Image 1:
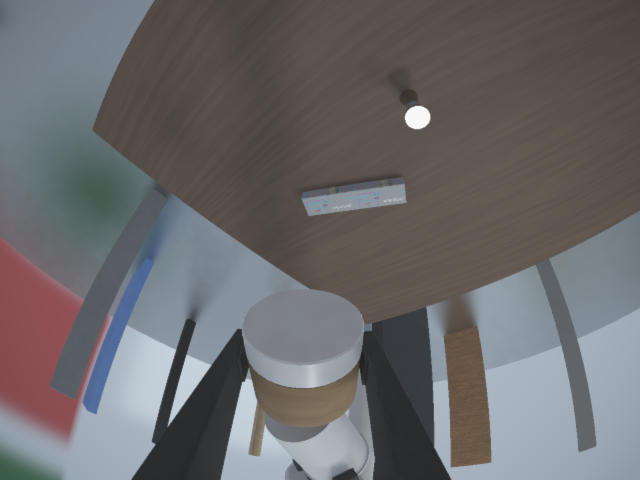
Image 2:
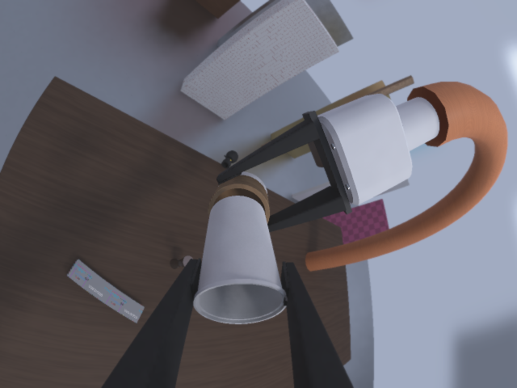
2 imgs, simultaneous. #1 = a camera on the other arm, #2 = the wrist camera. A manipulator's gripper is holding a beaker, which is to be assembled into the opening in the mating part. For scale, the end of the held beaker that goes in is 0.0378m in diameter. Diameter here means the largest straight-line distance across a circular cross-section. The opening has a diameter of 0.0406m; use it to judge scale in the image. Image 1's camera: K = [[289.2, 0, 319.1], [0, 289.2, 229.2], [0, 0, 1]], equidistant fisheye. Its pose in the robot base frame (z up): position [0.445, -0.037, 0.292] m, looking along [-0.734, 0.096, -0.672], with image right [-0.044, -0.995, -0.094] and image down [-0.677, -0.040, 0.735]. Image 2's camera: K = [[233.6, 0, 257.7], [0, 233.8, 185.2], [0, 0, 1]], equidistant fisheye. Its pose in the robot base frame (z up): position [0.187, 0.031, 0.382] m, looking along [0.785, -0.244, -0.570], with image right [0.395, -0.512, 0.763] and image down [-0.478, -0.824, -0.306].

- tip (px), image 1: [298, 409]
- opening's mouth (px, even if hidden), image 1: [305, 386]
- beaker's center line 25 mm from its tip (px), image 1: [314, 430]
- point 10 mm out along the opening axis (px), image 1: [305, 398]
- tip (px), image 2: [237, 217]
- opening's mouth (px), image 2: [238, 213]
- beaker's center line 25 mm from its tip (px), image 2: [238, 245]
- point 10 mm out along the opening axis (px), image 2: [237, 219]
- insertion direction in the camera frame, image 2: [0.00, -0.28, 0.96]
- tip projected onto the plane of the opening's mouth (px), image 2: [239, 208]
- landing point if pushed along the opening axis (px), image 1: [297, 390]

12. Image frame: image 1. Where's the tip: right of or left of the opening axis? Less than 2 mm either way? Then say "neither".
left

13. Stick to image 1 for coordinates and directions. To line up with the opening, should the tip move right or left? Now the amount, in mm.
3.8 mm right

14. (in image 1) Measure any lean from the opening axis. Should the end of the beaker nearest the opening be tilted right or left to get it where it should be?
right

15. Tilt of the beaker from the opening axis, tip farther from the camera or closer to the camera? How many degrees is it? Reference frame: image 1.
2 degrees closer

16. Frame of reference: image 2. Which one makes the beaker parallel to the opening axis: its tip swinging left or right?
right
